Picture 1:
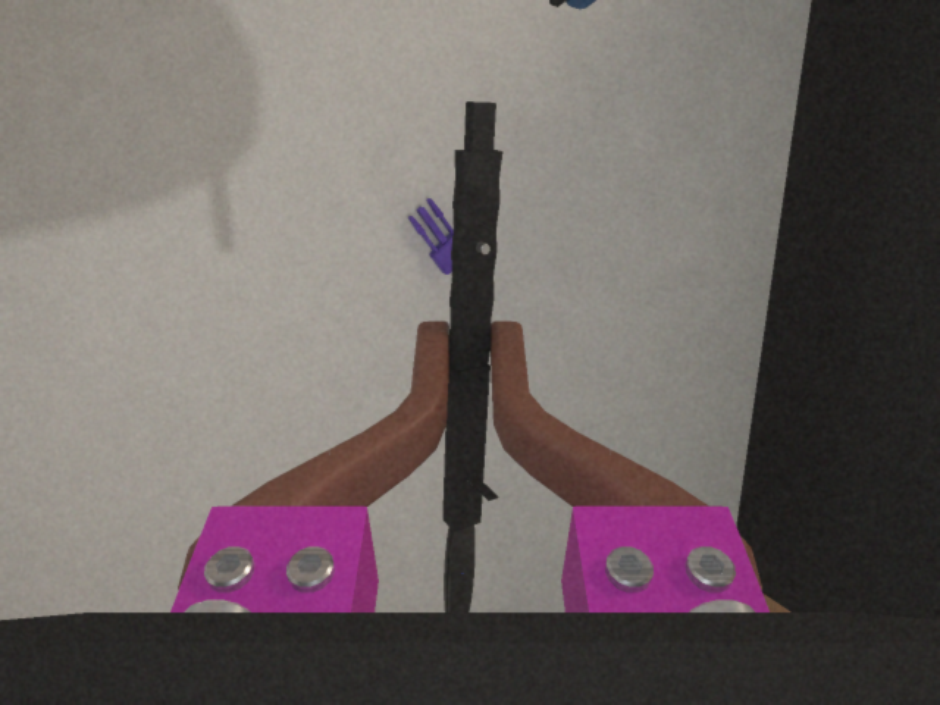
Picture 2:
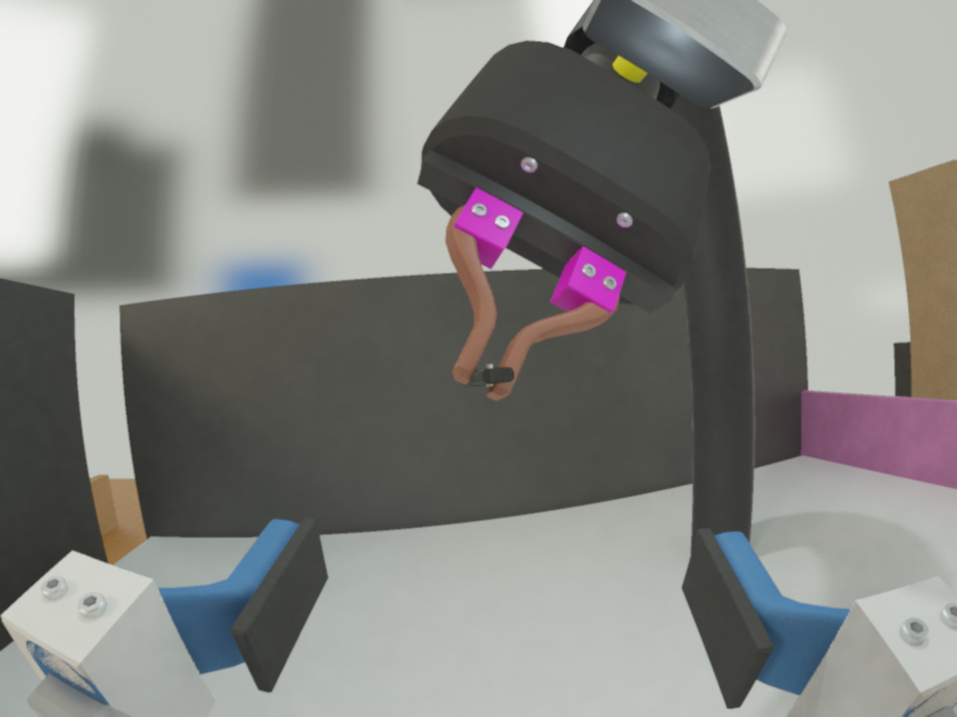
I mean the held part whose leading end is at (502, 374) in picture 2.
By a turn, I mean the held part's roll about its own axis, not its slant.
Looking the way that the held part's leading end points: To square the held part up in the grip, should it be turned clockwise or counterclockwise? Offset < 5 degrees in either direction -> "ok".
Counterclockwise
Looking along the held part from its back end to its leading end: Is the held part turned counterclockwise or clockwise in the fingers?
Clockwise
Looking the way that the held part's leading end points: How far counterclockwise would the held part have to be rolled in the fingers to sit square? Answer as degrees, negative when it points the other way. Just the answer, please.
32
